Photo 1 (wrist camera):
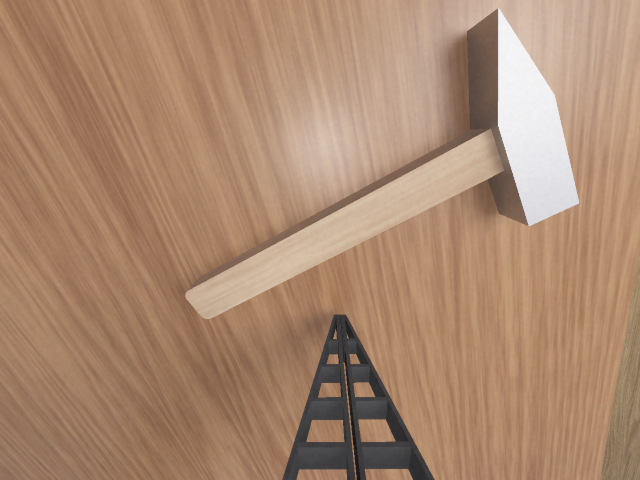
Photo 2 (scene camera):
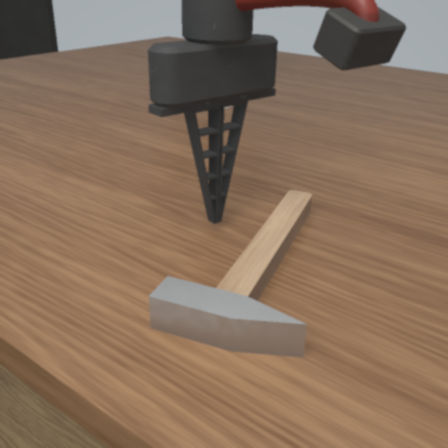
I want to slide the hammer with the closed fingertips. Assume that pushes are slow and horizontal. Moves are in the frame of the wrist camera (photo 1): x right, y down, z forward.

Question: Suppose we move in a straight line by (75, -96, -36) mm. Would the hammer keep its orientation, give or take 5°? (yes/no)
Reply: no
